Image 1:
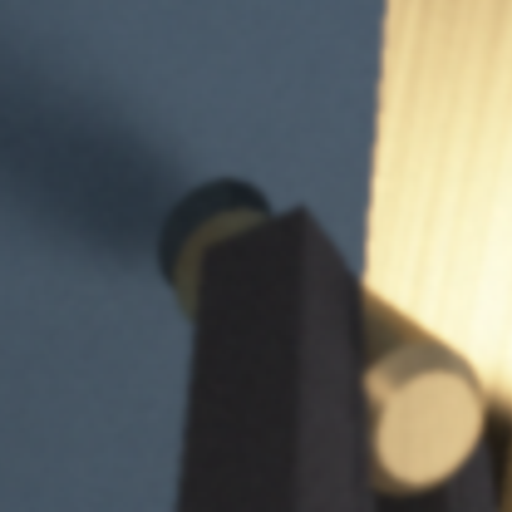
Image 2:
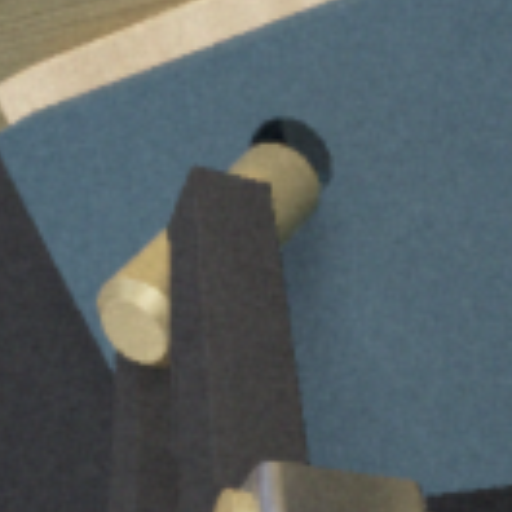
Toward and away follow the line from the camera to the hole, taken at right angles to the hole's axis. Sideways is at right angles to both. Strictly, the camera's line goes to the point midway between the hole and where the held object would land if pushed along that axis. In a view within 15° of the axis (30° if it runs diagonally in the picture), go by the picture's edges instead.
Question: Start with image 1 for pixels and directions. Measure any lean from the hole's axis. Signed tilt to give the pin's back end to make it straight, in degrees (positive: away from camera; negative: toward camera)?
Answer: +4°

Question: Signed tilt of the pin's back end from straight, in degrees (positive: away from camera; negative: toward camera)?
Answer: -4°

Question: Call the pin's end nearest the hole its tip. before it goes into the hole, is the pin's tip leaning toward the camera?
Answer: no

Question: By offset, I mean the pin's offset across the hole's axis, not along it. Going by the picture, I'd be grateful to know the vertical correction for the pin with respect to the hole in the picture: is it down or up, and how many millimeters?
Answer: Up, 1.4 mm

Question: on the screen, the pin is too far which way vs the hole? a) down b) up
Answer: a
